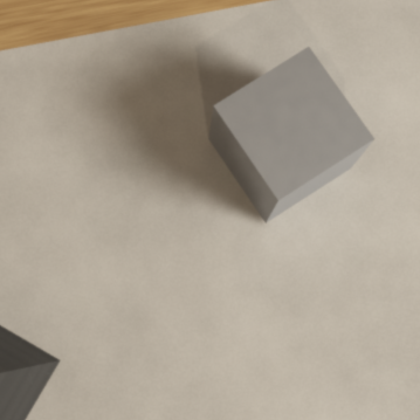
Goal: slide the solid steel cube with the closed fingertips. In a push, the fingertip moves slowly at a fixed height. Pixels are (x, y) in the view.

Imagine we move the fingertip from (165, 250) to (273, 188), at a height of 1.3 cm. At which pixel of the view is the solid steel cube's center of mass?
(286, 138)

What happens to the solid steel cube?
It slides, and turns counterclockwise by about 30° (seen from above).
